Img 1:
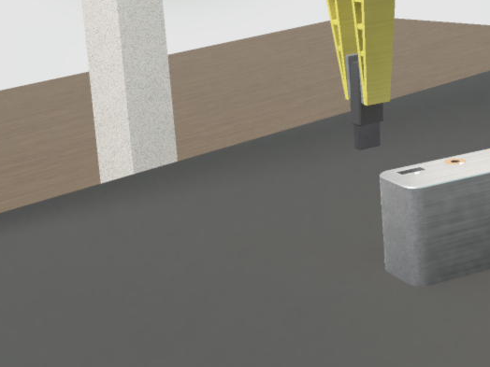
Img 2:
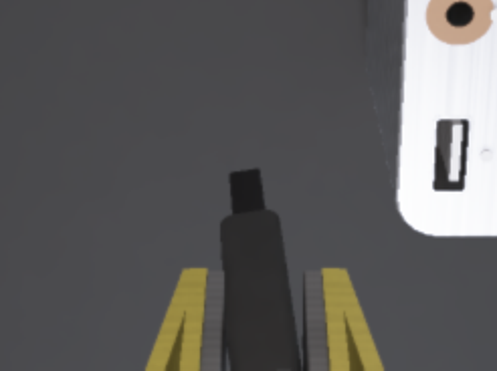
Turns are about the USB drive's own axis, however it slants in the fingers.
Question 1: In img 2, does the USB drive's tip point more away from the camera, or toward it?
away
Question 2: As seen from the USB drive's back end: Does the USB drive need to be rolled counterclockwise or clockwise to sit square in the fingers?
clockwise
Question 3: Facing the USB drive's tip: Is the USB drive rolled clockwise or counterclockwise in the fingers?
clockwise
